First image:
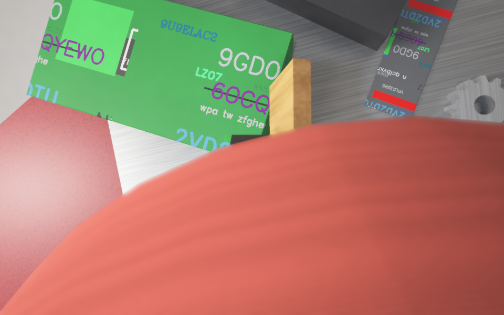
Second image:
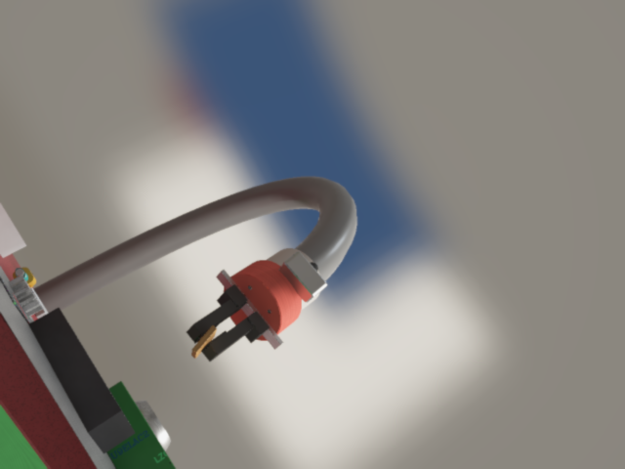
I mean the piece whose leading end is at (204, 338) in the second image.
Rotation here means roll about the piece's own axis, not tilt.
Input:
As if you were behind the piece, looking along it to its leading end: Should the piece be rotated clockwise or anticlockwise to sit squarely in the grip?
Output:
anticlockwise
